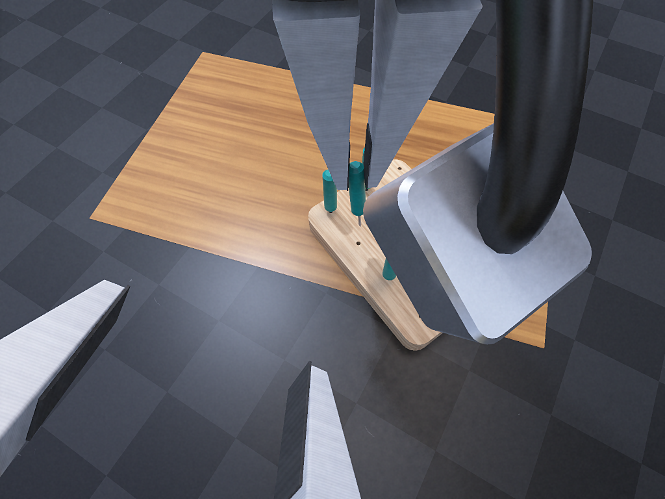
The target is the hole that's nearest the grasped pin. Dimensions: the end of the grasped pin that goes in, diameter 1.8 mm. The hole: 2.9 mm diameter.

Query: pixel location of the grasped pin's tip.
(360, 226)
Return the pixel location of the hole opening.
(358, 243)
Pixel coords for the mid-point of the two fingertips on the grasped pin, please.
(355, 180)
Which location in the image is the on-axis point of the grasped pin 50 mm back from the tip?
(355, 172)
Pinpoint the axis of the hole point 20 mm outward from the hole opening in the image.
(359, 229)
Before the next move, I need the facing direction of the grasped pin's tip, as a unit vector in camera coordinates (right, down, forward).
[0.10, 0.55, 0.83]
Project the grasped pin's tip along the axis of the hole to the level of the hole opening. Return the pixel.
(358, 245)
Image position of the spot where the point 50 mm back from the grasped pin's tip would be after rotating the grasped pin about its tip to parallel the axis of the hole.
(364, 179)
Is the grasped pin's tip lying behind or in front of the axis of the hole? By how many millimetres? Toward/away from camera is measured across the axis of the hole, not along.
in front, 2.1 mm
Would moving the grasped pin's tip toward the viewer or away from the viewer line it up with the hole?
away
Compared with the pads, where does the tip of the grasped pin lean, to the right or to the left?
right
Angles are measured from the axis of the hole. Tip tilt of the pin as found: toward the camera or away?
As found, the tip is tilted 5° toward the camera.
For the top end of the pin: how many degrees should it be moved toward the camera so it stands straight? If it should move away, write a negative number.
+5°
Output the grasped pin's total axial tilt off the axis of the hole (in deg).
8°
